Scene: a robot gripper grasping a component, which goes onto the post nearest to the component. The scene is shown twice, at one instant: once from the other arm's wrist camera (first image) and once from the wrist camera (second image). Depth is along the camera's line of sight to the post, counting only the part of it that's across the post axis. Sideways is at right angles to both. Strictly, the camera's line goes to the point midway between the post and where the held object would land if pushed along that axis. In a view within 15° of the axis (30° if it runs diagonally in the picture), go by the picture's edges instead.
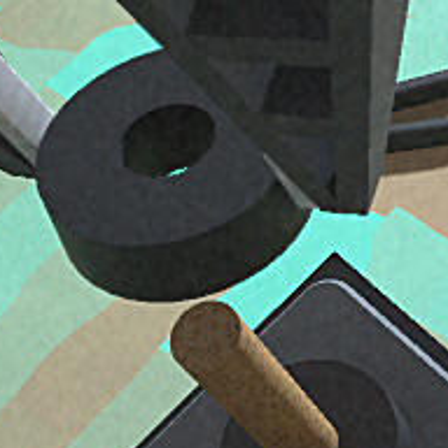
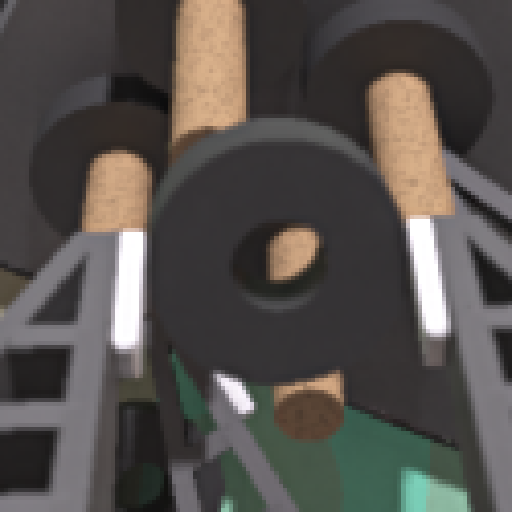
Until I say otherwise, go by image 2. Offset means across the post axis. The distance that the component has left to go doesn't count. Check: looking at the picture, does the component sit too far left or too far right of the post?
Too far right
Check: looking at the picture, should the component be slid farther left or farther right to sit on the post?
Farther left
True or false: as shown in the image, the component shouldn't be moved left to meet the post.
False
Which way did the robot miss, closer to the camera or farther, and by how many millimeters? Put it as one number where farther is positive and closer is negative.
-4.8 mm
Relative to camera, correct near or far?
Far
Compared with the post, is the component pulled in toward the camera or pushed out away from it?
Pulled in
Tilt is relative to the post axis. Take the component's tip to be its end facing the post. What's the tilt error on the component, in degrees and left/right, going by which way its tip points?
4° left
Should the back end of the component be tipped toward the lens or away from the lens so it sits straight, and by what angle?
Away from the lens, 15°
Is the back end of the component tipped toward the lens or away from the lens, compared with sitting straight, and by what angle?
Toward the lens, 15°
